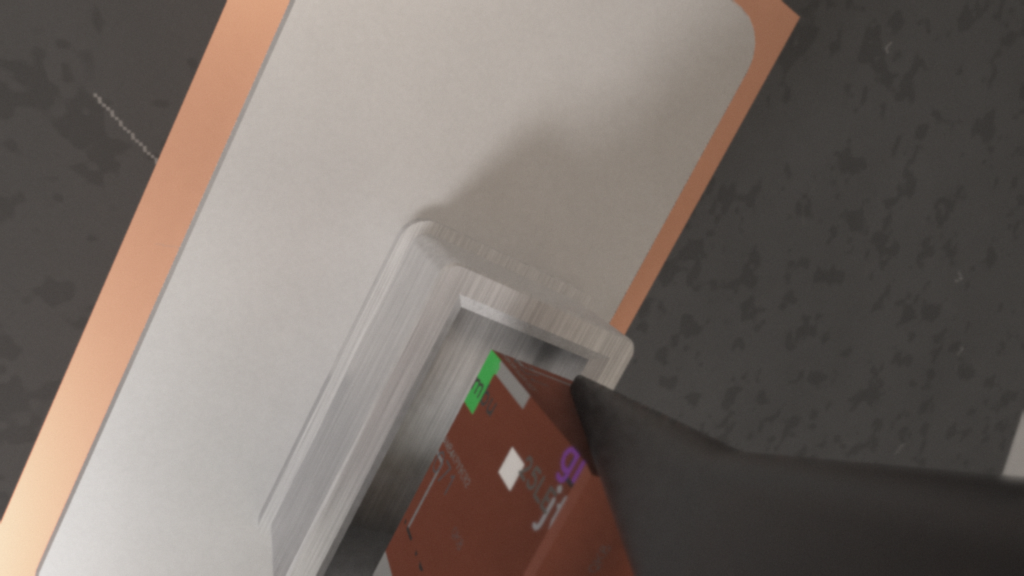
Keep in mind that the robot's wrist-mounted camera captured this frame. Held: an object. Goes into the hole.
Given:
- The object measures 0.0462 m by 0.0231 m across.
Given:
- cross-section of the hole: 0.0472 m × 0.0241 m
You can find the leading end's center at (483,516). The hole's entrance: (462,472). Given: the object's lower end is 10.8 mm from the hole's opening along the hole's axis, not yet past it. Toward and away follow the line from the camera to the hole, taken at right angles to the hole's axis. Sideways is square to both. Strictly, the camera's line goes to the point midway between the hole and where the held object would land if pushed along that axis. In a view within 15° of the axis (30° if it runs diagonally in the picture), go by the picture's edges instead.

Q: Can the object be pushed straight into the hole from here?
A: Yes. It's lined up and straight, so slide it straight in.
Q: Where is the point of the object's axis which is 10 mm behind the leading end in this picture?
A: (507,565)
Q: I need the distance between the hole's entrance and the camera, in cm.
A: 10.6 cm
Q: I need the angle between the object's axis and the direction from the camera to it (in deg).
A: 41 degrees
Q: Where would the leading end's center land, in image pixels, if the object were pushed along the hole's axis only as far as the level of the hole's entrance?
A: (461,474)
